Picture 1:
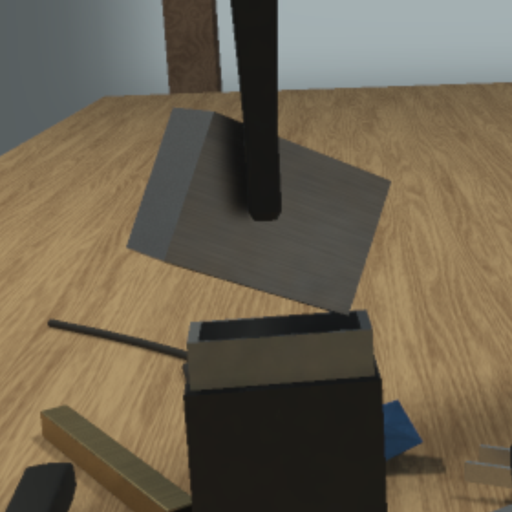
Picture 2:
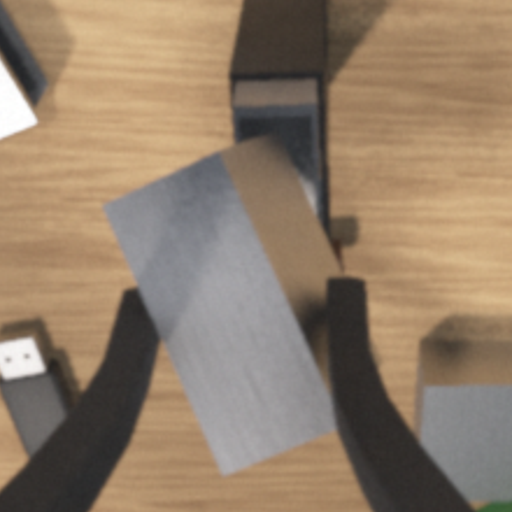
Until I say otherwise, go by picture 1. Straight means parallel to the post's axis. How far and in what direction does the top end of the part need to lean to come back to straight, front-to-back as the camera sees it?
14° toward the camera
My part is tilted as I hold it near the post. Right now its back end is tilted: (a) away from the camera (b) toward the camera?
a
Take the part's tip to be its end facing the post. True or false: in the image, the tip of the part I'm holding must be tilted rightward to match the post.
True
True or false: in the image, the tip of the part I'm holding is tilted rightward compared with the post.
False
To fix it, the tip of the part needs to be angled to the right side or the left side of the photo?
It needs to be angled to the right side.
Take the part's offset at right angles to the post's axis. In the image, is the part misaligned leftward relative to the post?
Yes
